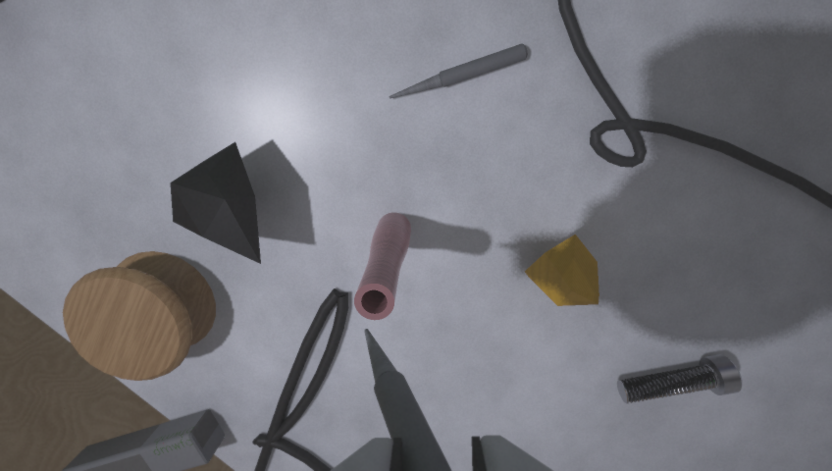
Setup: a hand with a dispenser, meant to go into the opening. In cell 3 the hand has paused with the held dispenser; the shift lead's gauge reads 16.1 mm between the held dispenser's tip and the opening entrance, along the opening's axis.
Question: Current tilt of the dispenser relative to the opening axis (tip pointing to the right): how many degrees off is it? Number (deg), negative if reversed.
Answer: -18
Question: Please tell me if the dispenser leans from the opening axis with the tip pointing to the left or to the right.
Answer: Left
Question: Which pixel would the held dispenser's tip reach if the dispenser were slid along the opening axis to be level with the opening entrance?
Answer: (374, 301)
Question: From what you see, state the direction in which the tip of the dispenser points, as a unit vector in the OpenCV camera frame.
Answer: [-0.31, -0.23, 0.92]
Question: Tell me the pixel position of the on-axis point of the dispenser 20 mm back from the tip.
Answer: (385, 374)
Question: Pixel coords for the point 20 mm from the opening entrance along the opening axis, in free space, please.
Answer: (364, 338)
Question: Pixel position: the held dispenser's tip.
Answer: (366, 330)
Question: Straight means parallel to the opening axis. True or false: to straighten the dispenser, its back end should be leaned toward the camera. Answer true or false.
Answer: false
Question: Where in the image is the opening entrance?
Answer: (374, 302)
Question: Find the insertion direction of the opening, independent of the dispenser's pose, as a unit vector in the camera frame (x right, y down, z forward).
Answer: [0.02, -0.29, 0.96]
